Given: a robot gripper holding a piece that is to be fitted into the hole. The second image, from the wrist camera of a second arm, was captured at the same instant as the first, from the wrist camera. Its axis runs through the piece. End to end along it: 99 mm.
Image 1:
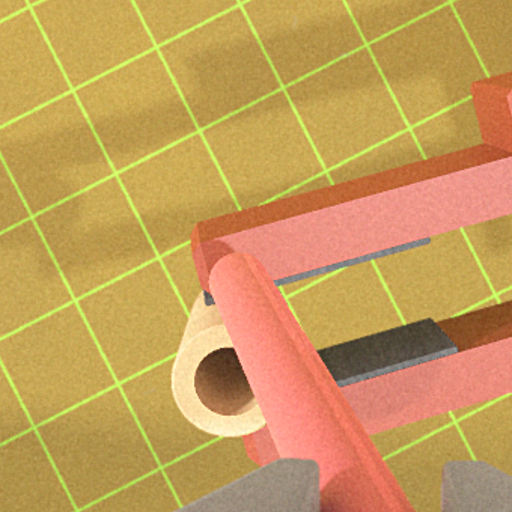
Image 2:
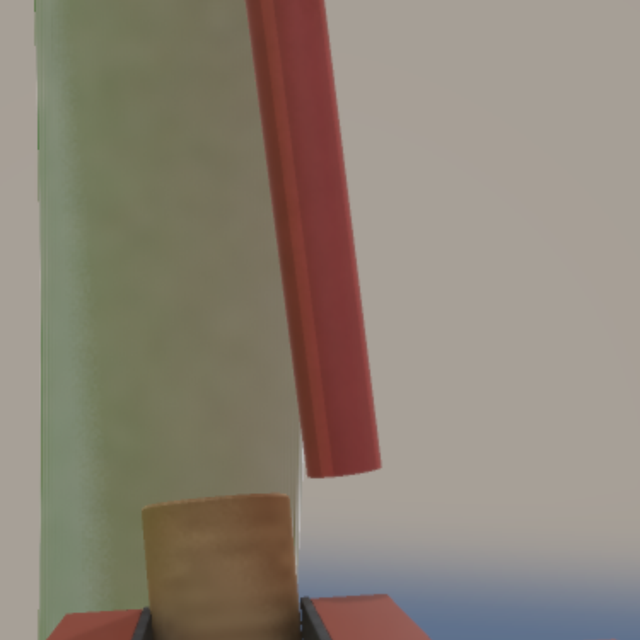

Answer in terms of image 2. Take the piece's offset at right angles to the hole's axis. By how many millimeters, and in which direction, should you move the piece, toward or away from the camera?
5 mm away from the camera
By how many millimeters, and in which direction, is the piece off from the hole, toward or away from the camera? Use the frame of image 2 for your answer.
5 mm toward the camera
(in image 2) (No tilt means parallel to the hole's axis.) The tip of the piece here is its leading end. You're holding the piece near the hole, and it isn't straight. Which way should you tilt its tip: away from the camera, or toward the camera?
toward
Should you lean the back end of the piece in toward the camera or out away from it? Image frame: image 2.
away
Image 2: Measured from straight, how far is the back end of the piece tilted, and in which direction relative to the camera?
10.0°, toward the camera
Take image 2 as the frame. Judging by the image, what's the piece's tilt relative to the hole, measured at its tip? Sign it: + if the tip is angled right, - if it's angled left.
2.4°
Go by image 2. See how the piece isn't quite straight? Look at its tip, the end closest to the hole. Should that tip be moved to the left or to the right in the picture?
Left
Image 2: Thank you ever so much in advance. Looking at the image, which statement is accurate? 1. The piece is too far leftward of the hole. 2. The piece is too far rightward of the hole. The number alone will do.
2
